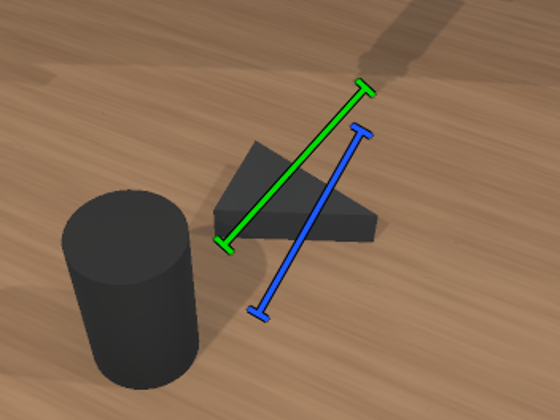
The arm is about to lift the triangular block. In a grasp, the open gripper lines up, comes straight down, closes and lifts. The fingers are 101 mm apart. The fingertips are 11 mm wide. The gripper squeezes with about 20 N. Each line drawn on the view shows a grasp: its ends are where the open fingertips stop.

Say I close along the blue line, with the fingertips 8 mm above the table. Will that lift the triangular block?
Yes.
